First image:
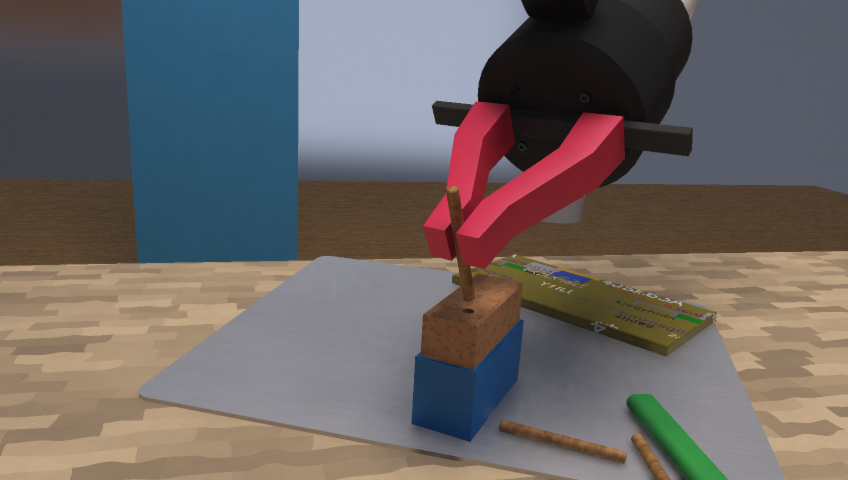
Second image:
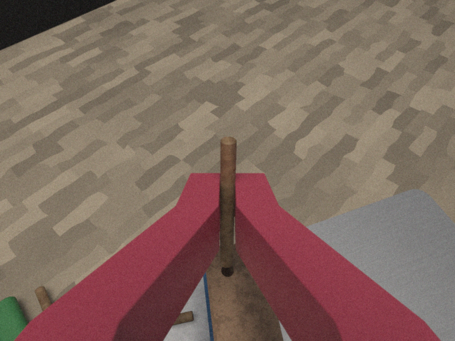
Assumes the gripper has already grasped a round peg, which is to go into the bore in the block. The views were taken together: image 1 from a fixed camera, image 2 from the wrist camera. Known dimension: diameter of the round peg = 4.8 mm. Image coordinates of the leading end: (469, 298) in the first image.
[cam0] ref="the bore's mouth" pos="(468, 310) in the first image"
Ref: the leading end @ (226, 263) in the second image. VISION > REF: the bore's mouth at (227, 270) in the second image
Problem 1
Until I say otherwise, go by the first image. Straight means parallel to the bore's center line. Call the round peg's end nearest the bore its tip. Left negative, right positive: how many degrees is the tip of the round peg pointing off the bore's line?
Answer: 11°
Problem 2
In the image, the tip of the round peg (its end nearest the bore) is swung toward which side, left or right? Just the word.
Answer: right
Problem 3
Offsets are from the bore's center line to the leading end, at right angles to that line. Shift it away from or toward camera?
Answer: Away
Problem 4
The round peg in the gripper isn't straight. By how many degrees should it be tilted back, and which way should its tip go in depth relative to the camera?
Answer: 18°, tip toward the camera
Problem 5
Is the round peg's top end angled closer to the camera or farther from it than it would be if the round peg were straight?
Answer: It's angled closer to the camera.
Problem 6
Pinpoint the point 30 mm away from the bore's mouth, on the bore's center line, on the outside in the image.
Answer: (473, 240)
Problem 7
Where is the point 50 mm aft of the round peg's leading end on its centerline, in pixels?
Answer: (452, 191)
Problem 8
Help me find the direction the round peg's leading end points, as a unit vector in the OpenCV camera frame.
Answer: [0.16, 0.83, 0.53]
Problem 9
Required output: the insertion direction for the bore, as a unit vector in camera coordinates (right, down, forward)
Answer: [-0.05, 0.96, 0.27]
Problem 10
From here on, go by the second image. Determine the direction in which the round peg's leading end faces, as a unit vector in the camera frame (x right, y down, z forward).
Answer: [-0.01, 0.85, 0.53]
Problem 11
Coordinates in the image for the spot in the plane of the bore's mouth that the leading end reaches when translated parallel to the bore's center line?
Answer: (226, 269)
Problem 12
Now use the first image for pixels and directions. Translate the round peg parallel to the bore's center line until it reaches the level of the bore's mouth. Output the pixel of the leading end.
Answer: (468, 311)
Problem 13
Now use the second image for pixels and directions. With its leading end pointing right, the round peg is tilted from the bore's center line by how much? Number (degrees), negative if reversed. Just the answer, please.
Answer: -1
